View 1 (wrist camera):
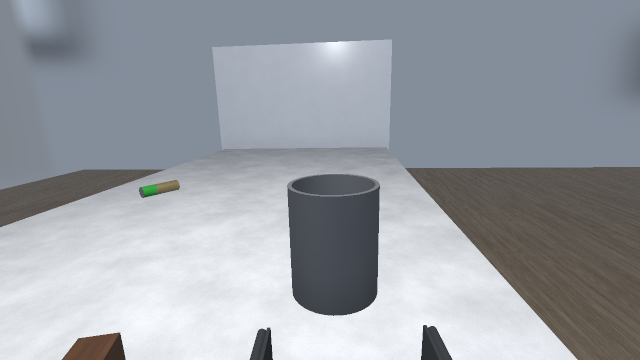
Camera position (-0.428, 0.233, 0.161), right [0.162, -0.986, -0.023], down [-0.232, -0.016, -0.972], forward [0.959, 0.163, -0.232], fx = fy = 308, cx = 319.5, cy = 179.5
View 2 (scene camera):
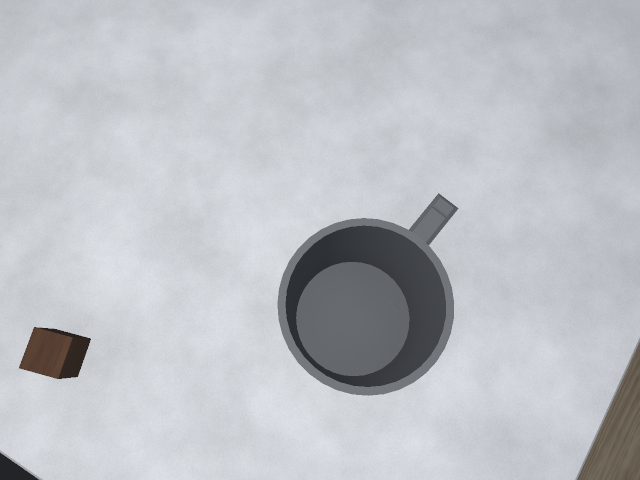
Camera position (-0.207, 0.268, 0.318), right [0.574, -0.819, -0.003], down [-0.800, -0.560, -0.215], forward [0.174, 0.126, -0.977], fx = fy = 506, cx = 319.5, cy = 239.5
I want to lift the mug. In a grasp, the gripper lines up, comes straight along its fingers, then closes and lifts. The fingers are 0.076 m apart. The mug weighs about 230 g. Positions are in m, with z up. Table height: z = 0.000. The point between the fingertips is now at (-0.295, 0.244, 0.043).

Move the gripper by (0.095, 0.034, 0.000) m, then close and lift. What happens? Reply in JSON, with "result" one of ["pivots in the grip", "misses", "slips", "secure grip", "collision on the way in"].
{"result": "collision on the way in"}

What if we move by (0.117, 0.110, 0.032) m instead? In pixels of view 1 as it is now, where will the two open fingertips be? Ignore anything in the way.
(193, 207) and (277, 205)

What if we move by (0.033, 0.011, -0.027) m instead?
(274, 341) and (393, 339)

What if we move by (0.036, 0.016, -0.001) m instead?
(266, 302) and (386, 300)

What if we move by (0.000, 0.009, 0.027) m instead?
(250, 298) and (404, 296)

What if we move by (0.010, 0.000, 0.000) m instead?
(277, 333) and (418, 331)
